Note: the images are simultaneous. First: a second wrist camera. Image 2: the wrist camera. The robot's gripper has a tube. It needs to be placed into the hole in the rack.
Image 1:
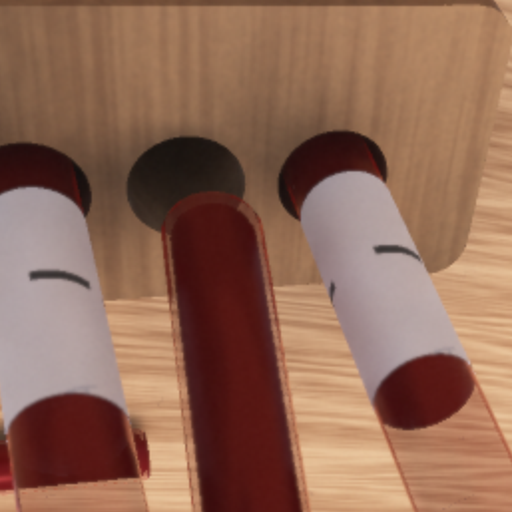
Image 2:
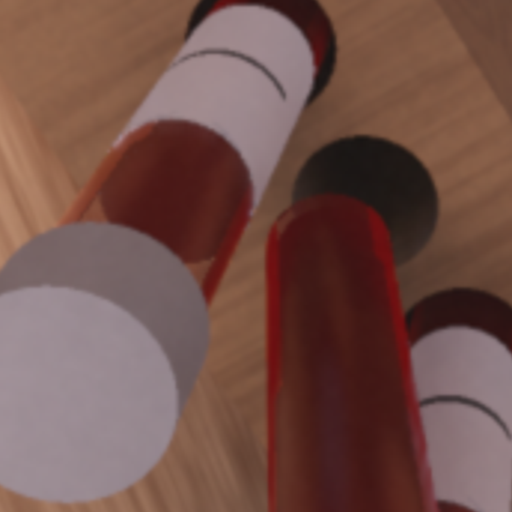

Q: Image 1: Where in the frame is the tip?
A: [211, 225]

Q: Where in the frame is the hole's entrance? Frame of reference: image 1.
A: [186, 188]

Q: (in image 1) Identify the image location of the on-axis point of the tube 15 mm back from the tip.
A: [229, 353]

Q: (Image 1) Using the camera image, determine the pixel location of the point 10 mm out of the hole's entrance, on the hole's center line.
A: [207, 253]

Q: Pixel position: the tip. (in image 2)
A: [327, 247]

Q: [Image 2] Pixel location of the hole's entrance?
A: [365, 204]

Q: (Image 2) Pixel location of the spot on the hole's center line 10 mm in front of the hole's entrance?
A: [349, 255]

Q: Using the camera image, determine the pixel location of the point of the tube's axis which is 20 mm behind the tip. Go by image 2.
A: [339, 370]

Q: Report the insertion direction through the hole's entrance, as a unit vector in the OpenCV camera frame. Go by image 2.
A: [-0.02, -0.32, 0.95]

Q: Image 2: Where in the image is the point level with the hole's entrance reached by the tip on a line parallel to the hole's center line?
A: [341, 207]

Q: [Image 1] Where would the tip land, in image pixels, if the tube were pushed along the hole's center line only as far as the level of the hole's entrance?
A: [194, 172]

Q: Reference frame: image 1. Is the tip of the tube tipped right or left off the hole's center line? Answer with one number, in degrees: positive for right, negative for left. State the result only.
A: +7

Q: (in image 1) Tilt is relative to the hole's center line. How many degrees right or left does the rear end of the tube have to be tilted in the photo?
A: 7° right.

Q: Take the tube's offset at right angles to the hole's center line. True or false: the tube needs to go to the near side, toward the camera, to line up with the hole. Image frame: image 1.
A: False

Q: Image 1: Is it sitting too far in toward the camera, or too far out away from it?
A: Too far in toward the camera

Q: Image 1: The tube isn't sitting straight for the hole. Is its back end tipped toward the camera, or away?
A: Away

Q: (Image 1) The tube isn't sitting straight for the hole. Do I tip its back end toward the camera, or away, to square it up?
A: Toward
